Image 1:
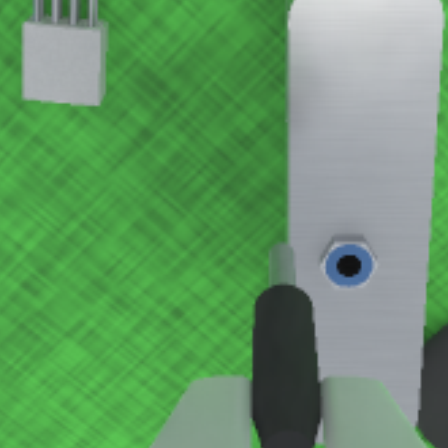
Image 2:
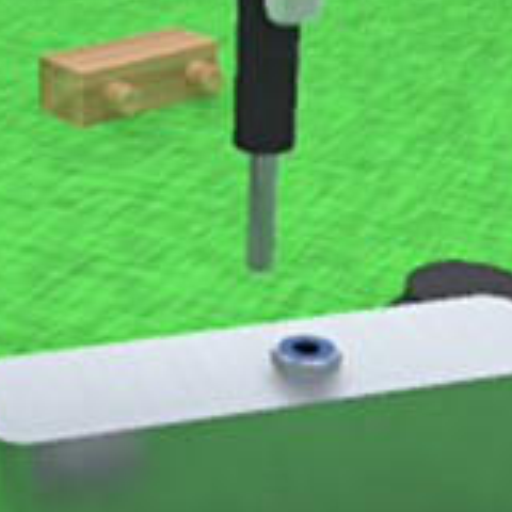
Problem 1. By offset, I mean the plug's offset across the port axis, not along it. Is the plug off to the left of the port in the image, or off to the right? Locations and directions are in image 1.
It's off to the left.
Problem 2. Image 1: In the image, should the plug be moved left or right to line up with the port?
Right
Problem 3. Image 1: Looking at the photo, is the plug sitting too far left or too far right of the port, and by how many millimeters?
Too far left, 11 mm
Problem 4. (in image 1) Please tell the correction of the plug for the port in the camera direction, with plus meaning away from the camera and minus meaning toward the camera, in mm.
+14 mm
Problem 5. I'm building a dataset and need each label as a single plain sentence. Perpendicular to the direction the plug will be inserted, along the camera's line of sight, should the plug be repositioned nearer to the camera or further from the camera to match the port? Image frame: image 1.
It should be repositioned further from the camera.
